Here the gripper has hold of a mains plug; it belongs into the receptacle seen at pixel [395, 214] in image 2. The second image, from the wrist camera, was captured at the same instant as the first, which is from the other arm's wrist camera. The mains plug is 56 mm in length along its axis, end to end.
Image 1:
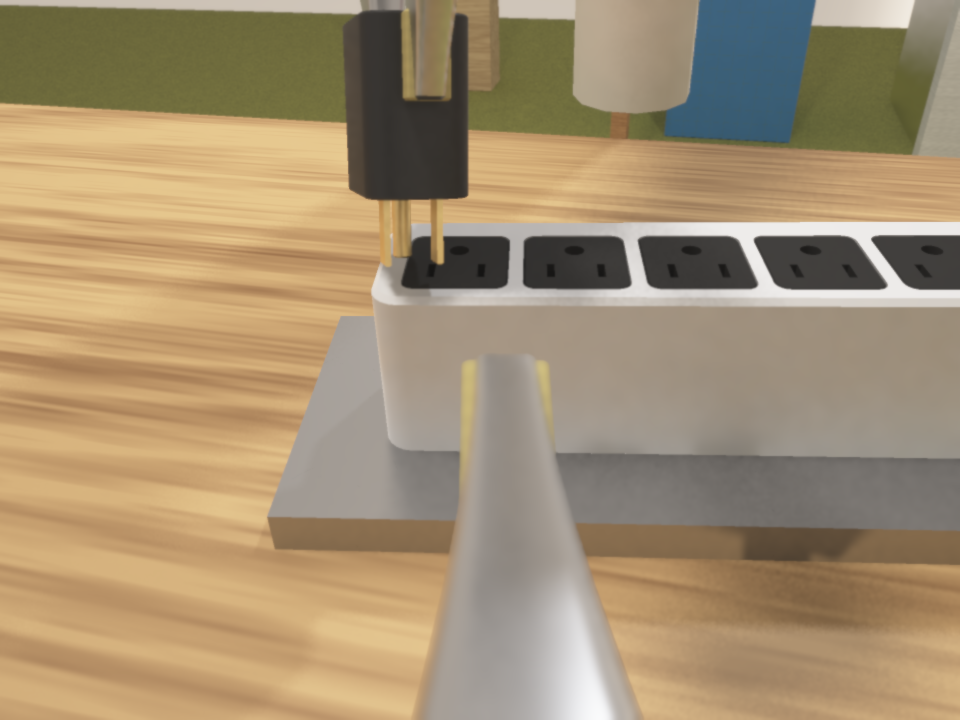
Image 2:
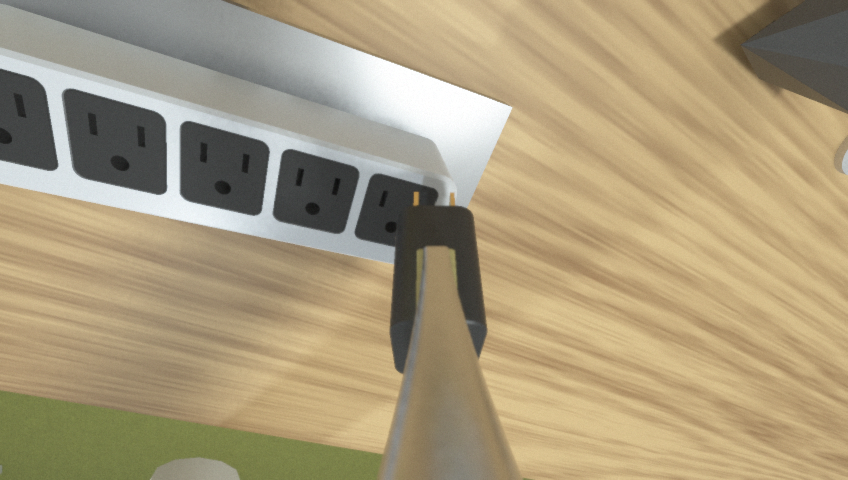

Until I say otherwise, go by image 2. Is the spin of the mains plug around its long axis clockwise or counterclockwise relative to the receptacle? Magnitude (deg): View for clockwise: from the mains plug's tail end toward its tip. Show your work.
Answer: Across its tip, its midline runs from (414, 208) to (452, 208)
Matched to the receptacle, that would run from (415, 203) to (451, 212)
So it's rolled about 20° counterclockwise
Answer: counterclockwise, 20 deg
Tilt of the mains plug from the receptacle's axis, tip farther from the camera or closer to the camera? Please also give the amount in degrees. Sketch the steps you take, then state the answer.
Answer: If it were straight, the mains plug would be seen about 29° from end-on
It's seen about 45° from end-on
Its tail end leans 45 - 29 = 16° farther from the camera, so its tip points closer to the camera
Answer: closer, 16 deg
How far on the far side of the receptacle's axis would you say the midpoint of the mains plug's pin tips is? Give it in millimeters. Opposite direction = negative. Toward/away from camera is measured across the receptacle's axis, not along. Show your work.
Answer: Image 2: tip at (433, 208), receptacle at (395, 214)
Image 1: tip at (407, 260), receptacle at (457, 260)
Let g be the gap along the axis, d the offset away from image 2's camera, and s the offset to the right in image 2
s ≈ 14.4 mm
In image 2 it looks -0.8 mm out along the axis: 0.48 g + 0.87 d - 0.09 s = -0.8
In image 1 it looks 0.7 mm out along the axis: 0.88 g + 0.43 d - 0.19 s = 0.7
Solving: g = 5.0 mm, d = -2.2 mm
Answer: -2.2
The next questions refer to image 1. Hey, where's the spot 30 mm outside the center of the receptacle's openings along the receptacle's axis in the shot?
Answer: (452, 149)
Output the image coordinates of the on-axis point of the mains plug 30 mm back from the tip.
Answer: (404, 135)
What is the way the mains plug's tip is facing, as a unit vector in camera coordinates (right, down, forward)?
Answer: [0.00, 0.96, 0.27]
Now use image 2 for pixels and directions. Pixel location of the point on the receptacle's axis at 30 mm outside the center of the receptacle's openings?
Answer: (401, 260)
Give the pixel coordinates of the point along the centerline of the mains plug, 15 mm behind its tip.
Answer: (434, 239)
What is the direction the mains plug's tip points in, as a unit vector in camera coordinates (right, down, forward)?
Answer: [0.00, -0.77, 0.64]
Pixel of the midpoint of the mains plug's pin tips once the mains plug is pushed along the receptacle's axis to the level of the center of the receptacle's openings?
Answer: (431, 202)
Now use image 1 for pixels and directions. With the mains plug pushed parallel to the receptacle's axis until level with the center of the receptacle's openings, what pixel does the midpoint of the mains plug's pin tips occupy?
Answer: (408, 277)
